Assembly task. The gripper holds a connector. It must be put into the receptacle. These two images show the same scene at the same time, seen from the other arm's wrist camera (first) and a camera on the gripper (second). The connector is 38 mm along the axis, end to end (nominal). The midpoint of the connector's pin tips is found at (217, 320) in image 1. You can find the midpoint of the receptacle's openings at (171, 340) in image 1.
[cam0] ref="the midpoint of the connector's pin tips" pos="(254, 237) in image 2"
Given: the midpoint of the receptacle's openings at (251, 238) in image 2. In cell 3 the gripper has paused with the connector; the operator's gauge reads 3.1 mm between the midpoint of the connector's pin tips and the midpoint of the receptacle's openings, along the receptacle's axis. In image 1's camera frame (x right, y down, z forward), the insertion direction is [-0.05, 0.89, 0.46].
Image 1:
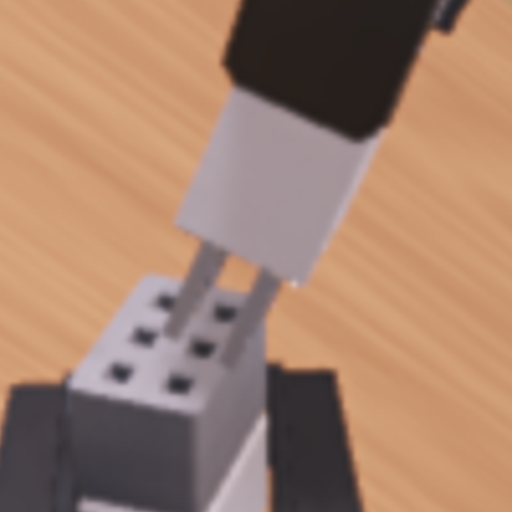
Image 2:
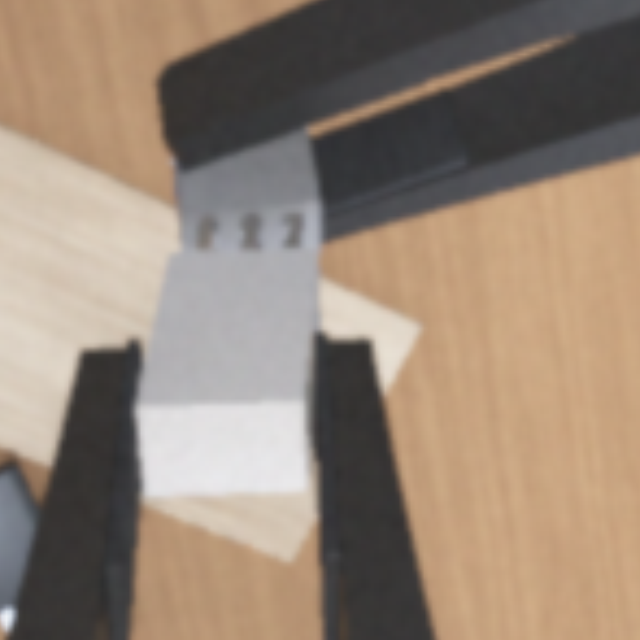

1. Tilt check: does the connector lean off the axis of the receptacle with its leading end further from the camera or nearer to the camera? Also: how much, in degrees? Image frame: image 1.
3° nearer
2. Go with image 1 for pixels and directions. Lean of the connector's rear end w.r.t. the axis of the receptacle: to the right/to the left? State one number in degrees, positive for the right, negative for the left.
22
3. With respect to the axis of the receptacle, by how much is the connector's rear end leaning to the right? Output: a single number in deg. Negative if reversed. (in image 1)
22
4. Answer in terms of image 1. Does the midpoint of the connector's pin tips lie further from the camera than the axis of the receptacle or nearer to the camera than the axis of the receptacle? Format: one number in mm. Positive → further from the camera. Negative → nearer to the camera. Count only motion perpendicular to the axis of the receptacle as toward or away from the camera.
-1.7
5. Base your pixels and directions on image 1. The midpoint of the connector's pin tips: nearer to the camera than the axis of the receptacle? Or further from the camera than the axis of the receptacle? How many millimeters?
1.7 mm nearer
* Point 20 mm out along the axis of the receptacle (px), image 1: (165, 135)
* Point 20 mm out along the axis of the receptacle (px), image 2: (269, 379)
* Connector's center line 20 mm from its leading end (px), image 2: (239, 341)
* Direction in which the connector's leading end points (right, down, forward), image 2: [-0.08, -0.46, 0.89]
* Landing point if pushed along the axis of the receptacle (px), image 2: (252, 216)
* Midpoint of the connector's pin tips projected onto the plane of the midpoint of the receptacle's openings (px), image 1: (217, 350)
